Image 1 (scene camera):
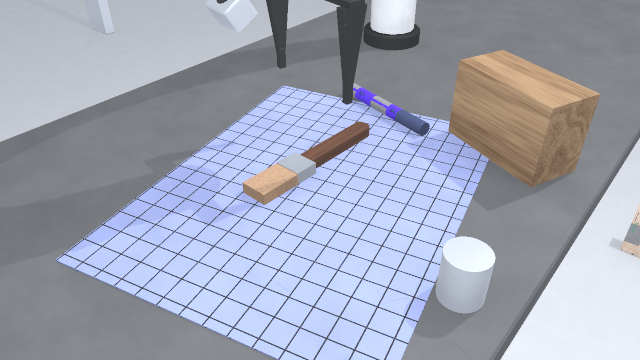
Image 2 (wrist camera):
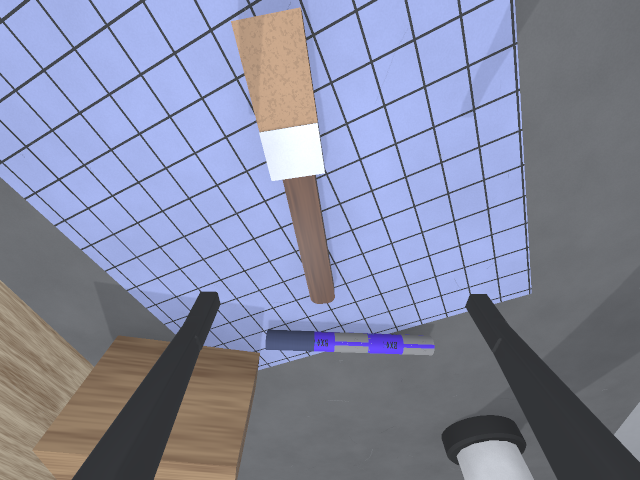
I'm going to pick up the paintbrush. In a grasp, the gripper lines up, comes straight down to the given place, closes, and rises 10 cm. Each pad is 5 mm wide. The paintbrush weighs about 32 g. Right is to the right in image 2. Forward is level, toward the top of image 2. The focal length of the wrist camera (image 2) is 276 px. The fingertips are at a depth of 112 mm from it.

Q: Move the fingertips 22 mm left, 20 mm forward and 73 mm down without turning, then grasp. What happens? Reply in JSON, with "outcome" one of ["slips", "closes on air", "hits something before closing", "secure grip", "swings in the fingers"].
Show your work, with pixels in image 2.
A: Open fingertips: [213, 183] and [383, 185]
Their height above the table: 6 mm
Way in: clear.
The fingers overlap it by 6 mm from their tips.
Width at the pads: 18 mm
Once gripped, the pads press on it about 10° from head-on.
Weight: about 32 g
Center of mass: [300, 180], 2 mm horizontally from the middle of where it's gripped
The pads can hold that.
Answer: {"outcome": "secure grip"}
